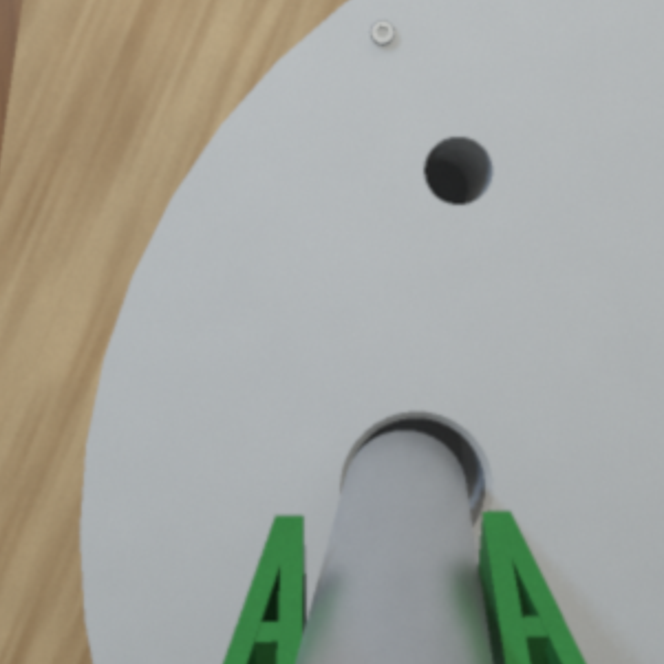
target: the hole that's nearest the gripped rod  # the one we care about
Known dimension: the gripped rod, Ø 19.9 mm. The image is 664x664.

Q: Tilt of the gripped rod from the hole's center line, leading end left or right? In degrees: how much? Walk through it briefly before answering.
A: Leading end at (405, 491)
50 mm back along its center line: (399, 592)
If it were straight, that would be at (429, 562)
The difference has a component of 29.7 px left
At about 8.24 px/mm, that's 29.7 / 8.24 = 3.6 mm
Its tail end leans asin(3.6 / 50) = 4° that way, so its leading end points right
So: Right, 4 degrees
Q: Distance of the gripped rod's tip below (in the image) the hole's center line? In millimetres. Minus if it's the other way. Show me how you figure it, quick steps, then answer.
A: Leading end at (405, 491), hole at (416, 488)
Gap along the axis ≈ 2.6 mm
Pushed straight in, it lands at (404, 488)
Its miss has a component of 0.5 px down in the image
Scale that way ≈ 6.11 px/mm
Offset = 0.5 / 6.11 = 0.1 mm
So: 0.1
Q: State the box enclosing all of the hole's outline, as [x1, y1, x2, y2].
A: [347, 418, 486, 558]
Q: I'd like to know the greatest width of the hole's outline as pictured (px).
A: 140 px
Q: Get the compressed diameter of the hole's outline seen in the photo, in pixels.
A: 138 px
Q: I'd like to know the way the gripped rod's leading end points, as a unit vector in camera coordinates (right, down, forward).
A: [0.06, -0.05, 1.00]
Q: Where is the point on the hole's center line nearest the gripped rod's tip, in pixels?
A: (417, 491)
